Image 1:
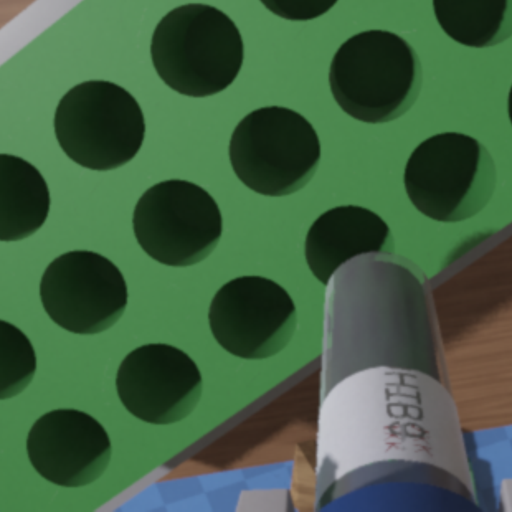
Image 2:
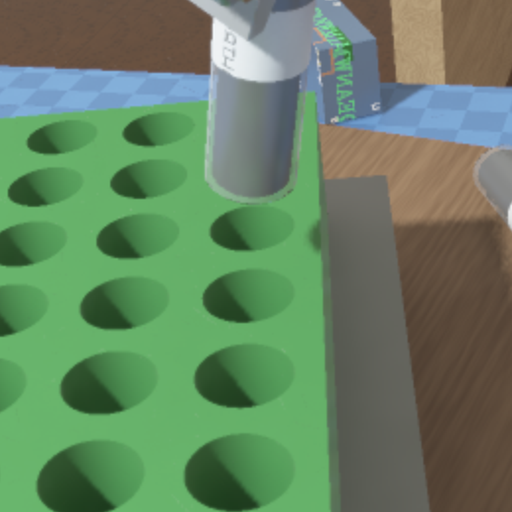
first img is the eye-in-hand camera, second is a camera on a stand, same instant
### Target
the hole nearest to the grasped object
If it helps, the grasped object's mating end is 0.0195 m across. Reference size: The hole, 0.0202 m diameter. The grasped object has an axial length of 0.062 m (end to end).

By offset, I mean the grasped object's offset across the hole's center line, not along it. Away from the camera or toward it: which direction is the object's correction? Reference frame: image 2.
Toward the camera.

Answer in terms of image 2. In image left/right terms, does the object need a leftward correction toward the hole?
Yes

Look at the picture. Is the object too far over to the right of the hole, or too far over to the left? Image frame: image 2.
right

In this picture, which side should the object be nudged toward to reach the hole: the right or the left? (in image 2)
It should be nudged toward the left.

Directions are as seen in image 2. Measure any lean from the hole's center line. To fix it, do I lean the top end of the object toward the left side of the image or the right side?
Left side

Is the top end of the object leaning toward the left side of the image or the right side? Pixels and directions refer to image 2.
Right side

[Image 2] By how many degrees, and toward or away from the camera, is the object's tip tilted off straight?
7 degrees, away from the camera.

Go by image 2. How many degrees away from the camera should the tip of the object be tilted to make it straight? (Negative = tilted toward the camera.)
-7°

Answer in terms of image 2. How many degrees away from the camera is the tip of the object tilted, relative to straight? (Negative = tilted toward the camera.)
7°
